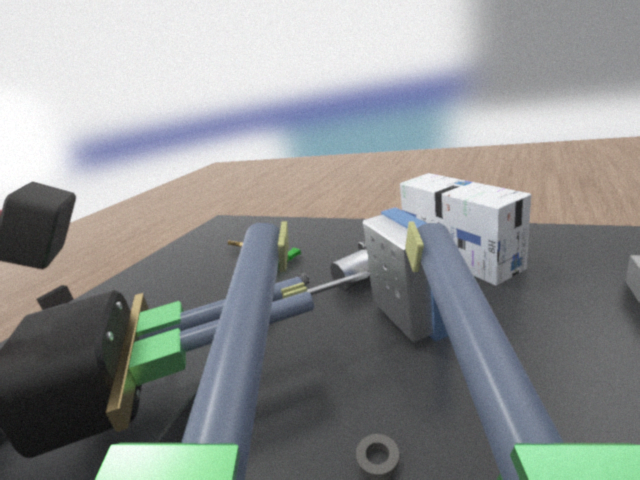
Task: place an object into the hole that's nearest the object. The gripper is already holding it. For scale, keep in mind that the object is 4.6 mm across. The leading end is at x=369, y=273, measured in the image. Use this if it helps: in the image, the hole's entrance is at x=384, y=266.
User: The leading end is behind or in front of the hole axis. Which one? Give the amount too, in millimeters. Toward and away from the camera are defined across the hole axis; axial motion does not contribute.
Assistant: Behind, 2.8 mm
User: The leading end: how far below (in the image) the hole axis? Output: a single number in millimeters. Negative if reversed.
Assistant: 1.3
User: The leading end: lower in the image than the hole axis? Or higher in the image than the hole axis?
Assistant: Lower
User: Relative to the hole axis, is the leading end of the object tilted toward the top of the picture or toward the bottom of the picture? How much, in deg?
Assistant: Down, 1.1 degrees
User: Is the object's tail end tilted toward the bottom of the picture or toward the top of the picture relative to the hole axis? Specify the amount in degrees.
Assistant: Up, 1.1 degrees
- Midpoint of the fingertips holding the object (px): x=306, y=292
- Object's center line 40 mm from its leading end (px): x=317, y=289
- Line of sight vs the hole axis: 67.5 degrees
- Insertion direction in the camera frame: [0.93, -0.28, 0.25]
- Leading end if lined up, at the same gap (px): x=370, y=271
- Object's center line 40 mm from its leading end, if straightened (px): x=318, y=290
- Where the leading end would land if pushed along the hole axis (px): x=384, y=268
